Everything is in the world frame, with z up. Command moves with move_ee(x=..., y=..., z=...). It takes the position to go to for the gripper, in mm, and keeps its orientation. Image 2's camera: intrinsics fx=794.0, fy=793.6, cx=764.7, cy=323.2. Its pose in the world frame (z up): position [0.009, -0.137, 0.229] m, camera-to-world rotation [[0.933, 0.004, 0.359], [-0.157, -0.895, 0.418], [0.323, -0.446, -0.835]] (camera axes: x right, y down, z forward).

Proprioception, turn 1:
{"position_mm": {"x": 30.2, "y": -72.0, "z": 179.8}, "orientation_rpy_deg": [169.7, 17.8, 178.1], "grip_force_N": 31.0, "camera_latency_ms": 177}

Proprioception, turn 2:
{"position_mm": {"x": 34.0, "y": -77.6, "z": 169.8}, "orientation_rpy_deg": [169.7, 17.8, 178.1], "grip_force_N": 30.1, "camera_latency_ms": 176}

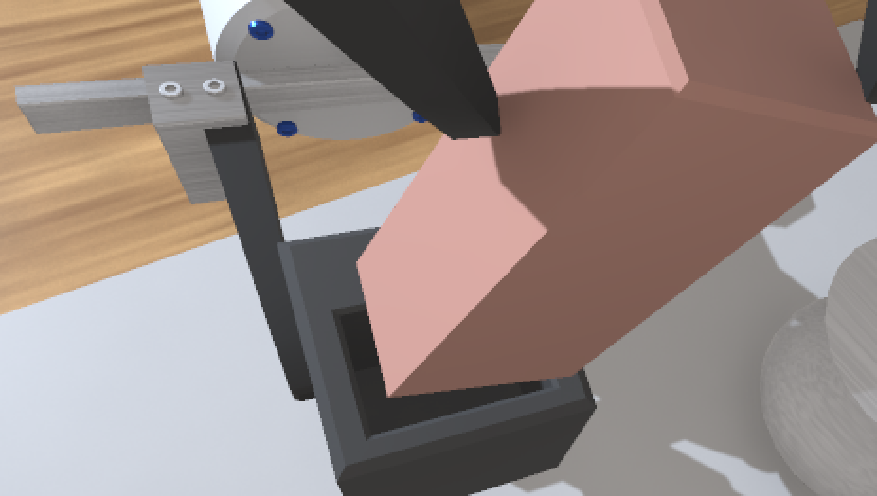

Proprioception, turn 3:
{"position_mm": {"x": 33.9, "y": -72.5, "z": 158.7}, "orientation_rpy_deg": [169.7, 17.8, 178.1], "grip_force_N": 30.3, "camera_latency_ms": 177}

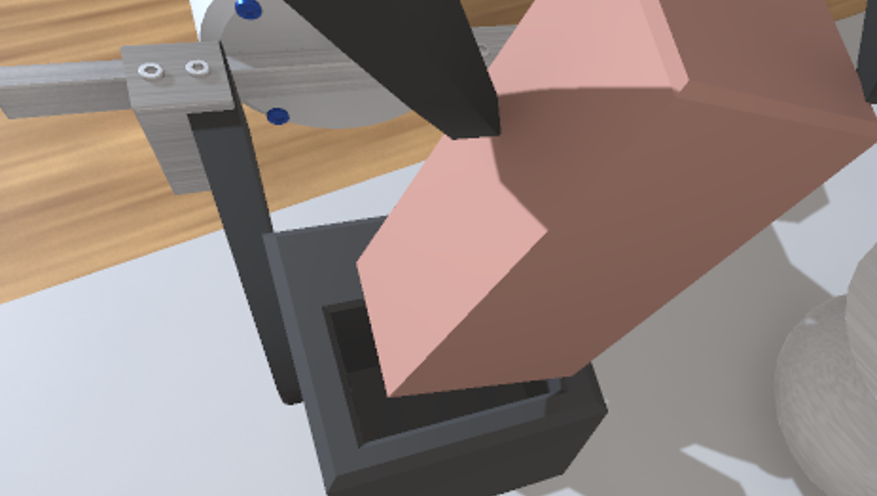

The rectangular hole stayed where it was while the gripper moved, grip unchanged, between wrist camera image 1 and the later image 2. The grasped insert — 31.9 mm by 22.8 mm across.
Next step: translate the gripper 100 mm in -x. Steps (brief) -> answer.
Now at {"x": 33.9, "y": -72.5, "z": 158.7}
Move by {"x": -100.0, "y": 0.0, "z": 0.0}
x: 33.9 - 100.0 = -66.1
y: -72.5 + 0.0 = -72.5
z: 158.7 + 0.0 = 158.7
=> move_ee(x=-66.1, y=-72.5, z=158.7)
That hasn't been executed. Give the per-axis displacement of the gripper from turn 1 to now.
{"x": 3.7, "y": -0.5, "z": -21.1}
